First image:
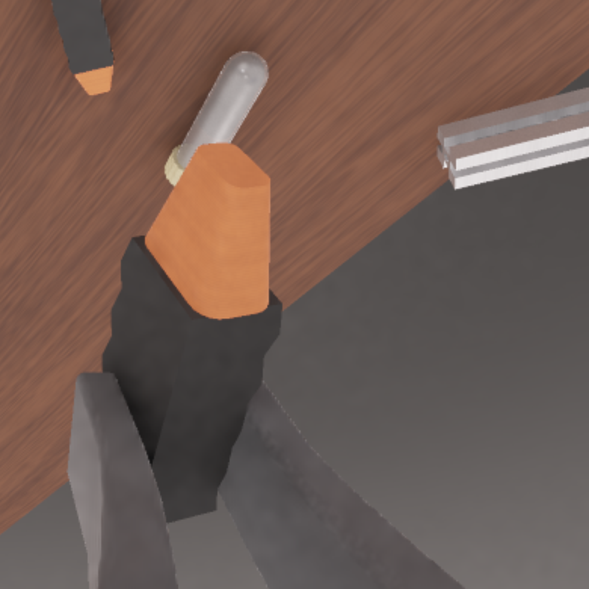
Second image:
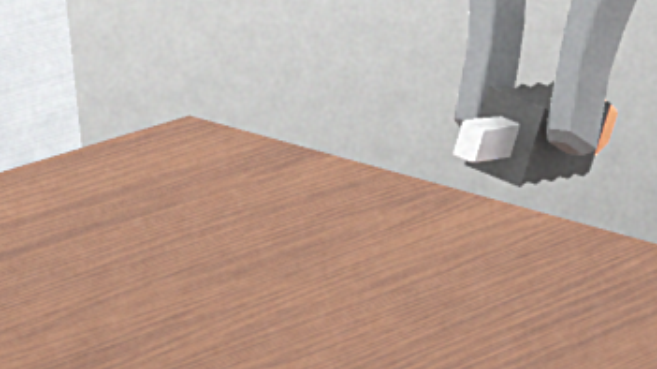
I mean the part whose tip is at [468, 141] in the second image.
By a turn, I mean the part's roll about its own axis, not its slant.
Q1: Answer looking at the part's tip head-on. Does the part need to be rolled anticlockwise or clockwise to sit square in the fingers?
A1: Anticlockwise
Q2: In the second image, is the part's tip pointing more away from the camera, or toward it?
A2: Toward
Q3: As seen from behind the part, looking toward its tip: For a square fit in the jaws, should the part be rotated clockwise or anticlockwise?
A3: Clockwise
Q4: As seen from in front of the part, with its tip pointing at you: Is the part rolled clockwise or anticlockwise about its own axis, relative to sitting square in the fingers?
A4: Clockwise
